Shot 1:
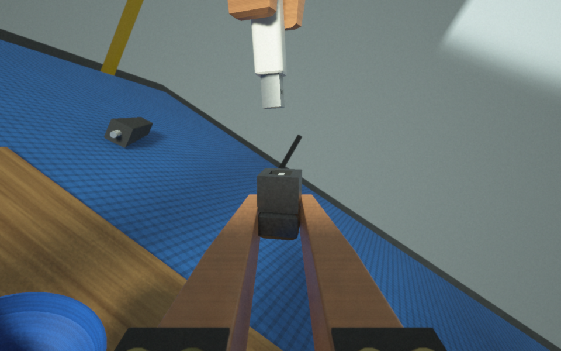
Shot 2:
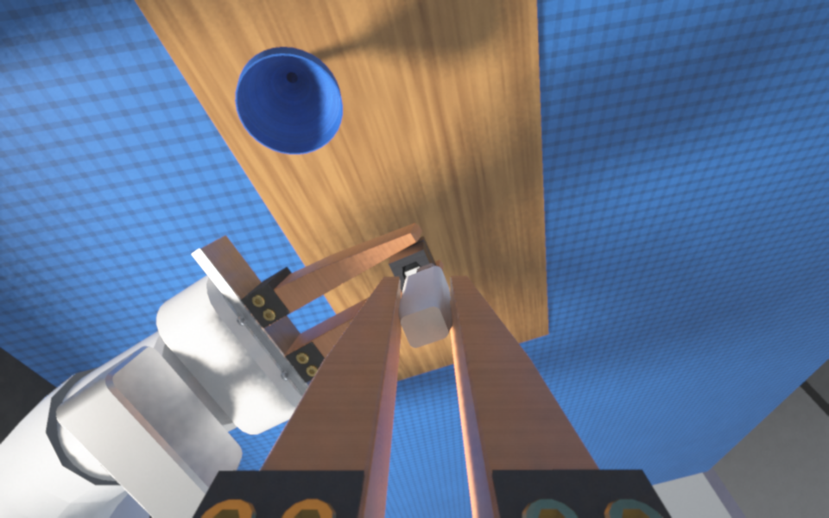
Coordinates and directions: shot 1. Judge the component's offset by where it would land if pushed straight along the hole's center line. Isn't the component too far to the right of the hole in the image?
No
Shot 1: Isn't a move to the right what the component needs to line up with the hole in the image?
Yes
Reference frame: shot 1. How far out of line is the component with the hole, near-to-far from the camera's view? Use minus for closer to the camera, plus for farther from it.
+9 mm
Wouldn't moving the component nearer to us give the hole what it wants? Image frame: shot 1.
Yes
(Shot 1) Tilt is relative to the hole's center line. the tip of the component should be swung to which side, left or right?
left
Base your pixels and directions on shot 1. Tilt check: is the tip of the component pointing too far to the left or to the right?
right
